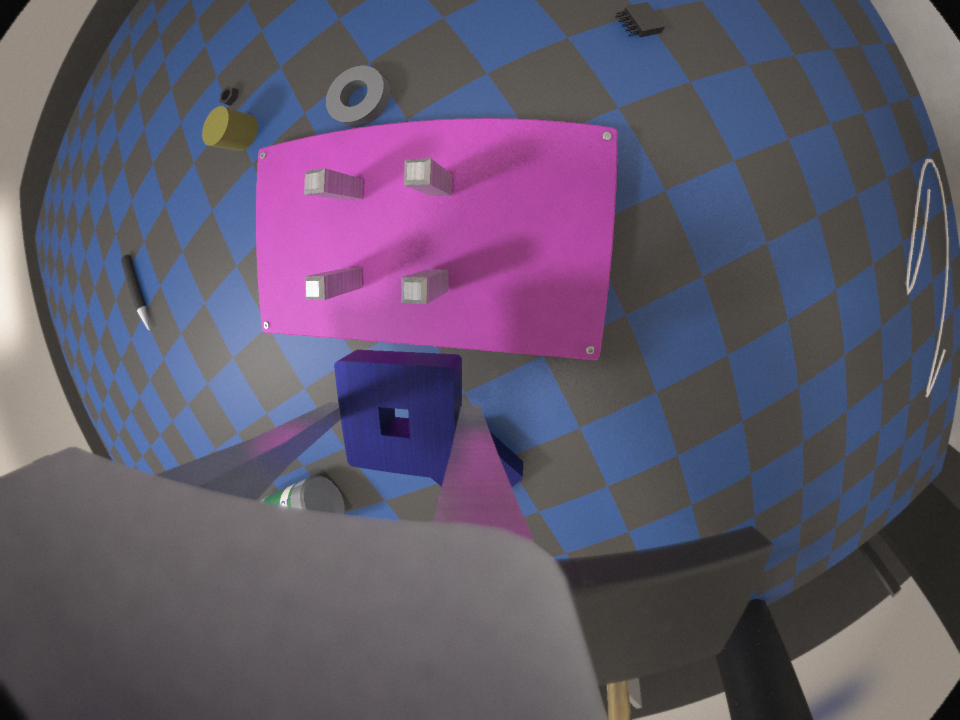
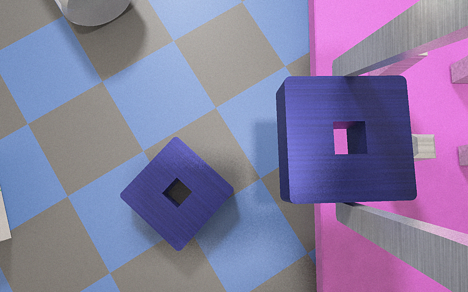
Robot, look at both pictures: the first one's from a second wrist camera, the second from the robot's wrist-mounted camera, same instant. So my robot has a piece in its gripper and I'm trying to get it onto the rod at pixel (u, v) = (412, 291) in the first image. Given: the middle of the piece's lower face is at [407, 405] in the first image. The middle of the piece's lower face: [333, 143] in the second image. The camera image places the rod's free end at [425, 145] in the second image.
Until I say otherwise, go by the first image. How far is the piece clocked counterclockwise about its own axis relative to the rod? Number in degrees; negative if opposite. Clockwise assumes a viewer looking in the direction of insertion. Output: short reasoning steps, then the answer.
Across its leading end, its midline runs from [358, 400] to [462, 409]
Matched to the rod, that would run from [357, 398] to [462, 411]
So it's rolled about 2° counterclockwise
Answer: 2
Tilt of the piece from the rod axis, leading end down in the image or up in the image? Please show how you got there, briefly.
Leading end at [407, 405]
10 mm back along its center line: [399, 415]
If it were straight, that would be at [399, 416]
The difference has a component of 1.1 px up in the image
At about 2.44 px/mm, that's 1.1 / 2.44 = 0.5 mm
Its back end leans asin(0.5 / 10) = 3° that way, so its leading end points down in the image
Answer: down
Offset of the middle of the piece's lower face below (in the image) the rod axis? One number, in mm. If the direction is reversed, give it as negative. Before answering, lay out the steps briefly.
Leading end at [407, 405], rod at [412, 291]
Gap along the axis ≈ 10.7 mm
Pushed straight on, it lands at [416, 394]
Its miss has a component of 103.7 px down in the image
Scale that way ≈ 2.44 px/mm
Offset = 103.7 / 2.44 = 42.5 mm
Answer: 42.5
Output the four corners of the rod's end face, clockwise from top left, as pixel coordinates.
[404, 282], [421, 282], [420, 300], [404, 299]
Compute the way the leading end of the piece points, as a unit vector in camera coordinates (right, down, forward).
[0.12, -0.28, 0.95]
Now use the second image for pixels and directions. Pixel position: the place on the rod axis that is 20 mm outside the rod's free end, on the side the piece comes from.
[459, 137]
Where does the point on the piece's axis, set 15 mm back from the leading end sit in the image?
[349, 137]
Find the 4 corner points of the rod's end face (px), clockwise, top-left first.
[417, 137], [433, 137], [434, 153], [418, 153]
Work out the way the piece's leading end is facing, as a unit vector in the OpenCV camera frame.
[-0.06, 0.12, 0.99]
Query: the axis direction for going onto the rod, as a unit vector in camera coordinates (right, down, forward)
[-0.02, 0.14, 0.99]
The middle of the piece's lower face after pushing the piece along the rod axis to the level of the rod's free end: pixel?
[325, 147]
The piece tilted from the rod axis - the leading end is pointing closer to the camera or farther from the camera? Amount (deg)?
closer, 2 degrees
